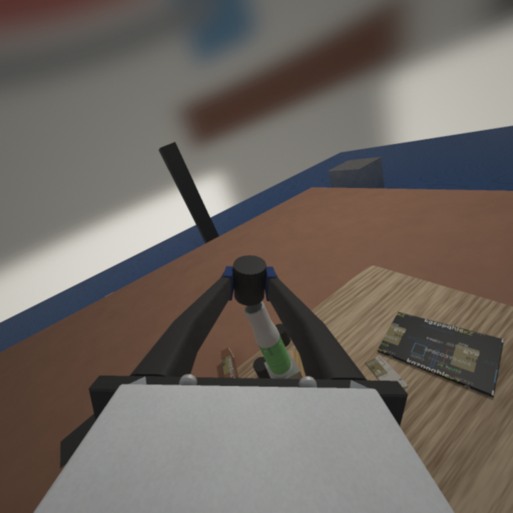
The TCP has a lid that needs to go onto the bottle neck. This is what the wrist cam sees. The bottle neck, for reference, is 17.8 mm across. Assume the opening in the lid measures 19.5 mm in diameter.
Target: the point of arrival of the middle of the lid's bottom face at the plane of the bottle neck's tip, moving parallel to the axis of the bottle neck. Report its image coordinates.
[253, 305]

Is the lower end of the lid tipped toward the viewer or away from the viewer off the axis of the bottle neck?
Away

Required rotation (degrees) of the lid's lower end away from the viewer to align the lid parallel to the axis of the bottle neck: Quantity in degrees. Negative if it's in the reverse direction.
-12

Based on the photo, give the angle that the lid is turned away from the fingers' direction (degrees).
72

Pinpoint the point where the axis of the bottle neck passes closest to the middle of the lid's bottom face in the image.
[249, 297]

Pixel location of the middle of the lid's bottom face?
[249, 295]

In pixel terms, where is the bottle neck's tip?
[253, 307]

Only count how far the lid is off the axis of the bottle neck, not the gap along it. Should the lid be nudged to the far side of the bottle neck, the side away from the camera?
No

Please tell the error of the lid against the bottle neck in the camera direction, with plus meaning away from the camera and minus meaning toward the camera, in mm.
+2.6 mm

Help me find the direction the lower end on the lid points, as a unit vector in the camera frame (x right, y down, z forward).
[-0.01, 0.83, 0.56]

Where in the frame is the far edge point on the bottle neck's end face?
[251, 301]

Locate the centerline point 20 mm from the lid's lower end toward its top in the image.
[249, 276]

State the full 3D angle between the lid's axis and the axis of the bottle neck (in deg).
22
